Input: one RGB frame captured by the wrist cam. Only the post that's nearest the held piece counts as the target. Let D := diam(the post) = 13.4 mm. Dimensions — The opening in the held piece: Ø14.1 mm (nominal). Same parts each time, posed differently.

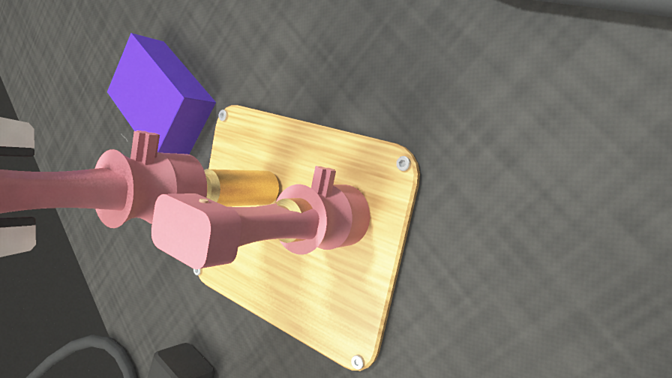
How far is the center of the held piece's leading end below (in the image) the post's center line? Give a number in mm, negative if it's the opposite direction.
0
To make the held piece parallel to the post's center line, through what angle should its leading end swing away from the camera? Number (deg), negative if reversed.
0
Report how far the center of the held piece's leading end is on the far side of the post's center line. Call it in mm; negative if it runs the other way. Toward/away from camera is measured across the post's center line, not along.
-5
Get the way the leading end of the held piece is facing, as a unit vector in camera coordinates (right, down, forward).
[0.60, -0.01, 0.80]

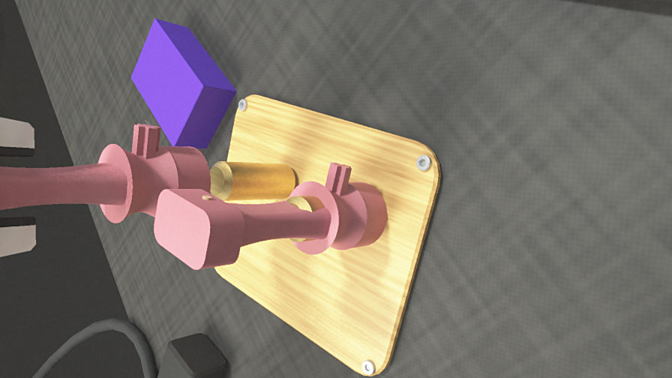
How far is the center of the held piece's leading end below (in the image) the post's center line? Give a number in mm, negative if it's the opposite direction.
0
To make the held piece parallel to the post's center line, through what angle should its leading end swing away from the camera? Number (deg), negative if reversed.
1
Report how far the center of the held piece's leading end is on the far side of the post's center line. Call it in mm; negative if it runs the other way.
-2
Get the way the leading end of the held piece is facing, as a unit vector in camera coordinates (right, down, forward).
[0.66, -0.04, 0.75]

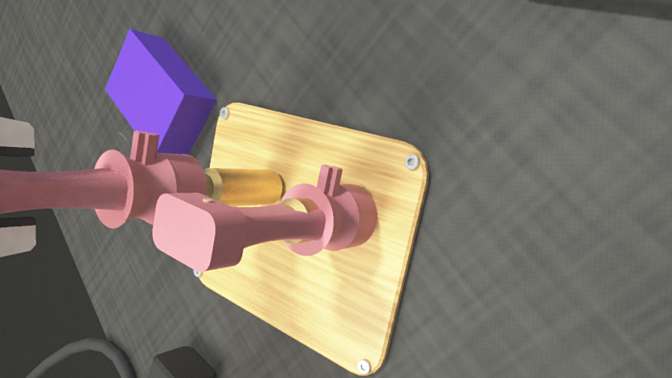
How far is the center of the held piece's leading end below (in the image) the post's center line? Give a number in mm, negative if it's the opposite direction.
0
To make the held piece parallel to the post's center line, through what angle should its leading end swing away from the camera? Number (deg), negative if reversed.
0
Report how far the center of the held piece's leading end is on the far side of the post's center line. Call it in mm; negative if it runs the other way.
0
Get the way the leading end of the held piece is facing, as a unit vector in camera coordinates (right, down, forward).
[0.59, -0.01, 0.81]

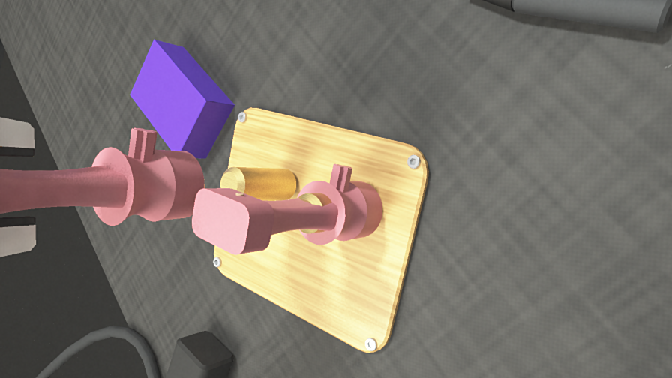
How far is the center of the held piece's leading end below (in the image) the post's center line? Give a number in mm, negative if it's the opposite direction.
0
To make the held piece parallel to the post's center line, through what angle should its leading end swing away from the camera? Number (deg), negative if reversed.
-2
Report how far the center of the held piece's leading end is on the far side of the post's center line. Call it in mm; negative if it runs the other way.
-7
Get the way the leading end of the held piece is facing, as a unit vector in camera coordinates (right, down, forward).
[0.56, -0.03, 0.83]

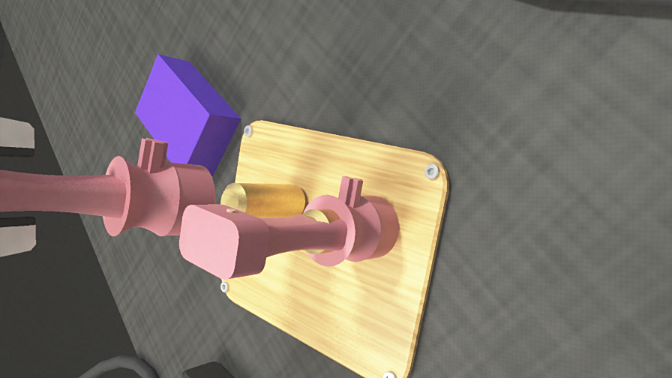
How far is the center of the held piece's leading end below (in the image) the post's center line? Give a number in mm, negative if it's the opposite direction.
-1
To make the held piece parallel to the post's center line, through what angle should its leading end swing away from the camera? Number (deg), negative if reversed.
8
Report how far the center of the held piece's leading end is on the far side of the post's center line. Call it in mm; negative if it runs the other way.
-6
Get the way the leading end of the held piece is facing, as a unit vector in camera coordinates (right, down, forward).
[0.73, 0.06, 0.68]

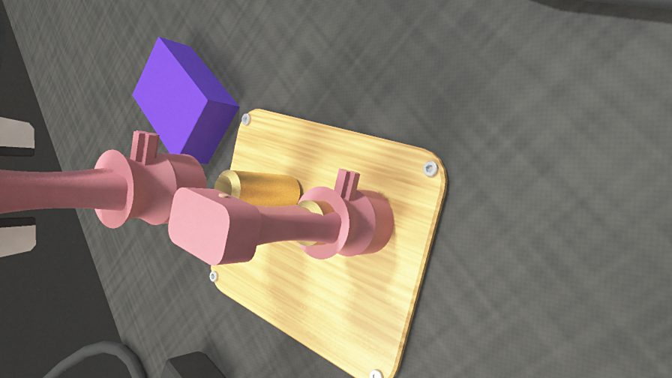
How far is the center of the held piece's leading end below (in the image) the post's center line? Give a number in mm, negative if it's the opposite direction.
0
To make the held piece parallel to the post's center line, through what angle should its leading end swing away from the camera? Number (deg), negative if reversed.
-3
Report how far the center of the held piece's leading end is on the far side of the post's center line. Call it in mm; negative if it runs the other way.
3
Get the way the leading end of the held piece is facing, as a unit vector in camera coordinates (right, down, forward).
[0.59, -0.01, 0.81]

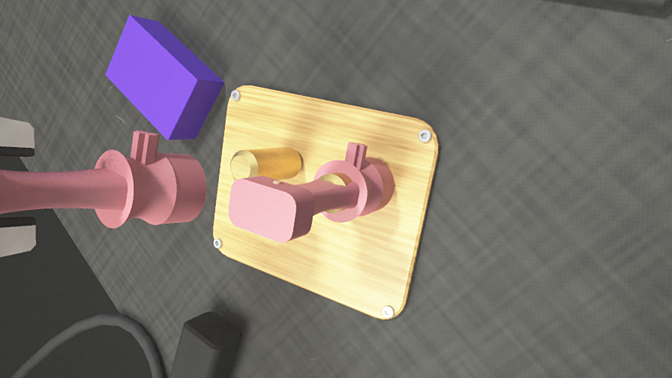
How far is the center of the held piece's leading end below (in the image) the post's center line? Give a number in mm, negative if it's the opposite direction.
4
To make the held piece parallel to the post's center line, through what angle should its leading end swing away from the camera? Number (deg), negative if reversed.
6
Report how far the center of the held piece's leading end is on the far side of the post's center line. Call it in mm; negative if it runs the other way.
0
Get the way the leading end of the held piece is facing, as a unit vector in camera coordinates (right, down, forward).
[0.59, -0.01, 0.81]

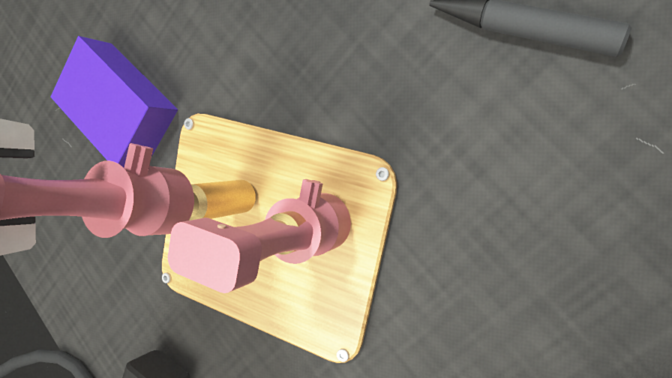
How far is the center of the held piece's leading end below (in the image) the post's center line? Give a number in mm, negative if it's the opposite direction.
-2
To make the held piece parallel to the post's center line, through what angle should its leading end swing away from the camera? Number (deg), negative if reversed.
-1
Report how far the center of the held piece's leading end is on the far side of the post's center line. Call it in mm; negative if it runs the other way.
-1
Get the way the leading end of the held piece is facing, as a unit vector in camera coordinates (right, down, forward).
[0.43, 0.05, 0.90]
